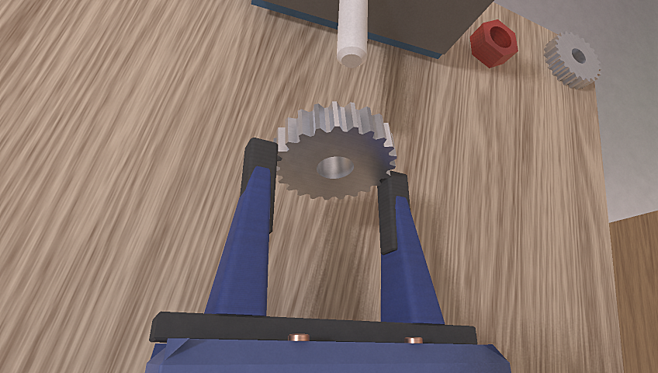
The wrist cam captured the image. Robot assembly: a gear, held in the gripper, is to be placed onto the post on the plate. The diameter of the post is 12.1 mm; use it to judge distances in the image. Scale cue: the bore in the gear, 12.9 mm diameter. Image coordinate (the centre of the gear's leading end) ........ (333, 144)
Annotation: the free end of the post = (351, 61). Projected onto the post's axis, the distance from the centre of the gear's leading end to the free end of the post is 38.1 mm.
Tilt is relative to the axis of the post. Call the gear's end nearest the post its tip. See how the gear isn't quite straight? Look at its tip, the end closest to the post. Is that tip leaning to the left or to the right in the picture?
Left

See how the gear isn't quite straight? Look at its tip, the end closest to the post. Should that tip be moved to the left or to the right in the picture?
Right

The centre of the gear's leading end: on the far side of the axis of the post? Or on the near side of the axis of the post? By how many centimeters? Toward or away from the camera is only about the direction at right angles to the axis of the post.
0.11 cm to the near side

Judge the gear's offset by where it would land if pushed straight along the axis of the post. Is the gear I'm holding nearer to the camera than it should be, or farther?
It's nearer than it should be.

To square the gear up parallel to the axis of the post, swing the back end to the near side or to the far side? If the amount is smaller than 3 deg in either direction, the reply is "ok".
far side

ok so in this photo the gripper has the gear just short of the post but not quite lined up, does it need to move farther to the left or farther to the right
farther to the right

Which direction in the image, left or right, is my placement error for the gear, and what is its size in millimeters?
Left, 5.7 mm

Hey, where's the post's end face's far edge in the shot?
(351, 67)

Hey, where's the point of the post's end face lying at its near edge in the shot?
(352, 54)

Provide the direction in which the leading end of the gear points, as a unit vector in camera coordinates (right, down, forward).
[-0.07, -0.84, 0.54]

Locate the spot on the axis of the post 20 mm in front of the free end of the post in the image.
(350, 104)

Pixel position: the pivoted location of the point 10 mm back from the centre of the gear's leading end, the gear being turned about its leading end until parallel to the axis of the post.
(331, 170)

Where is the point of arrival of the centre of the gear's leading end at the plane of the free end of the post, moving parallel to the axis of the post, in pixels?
(337, 58)

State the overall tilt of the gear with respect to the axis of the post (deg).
14
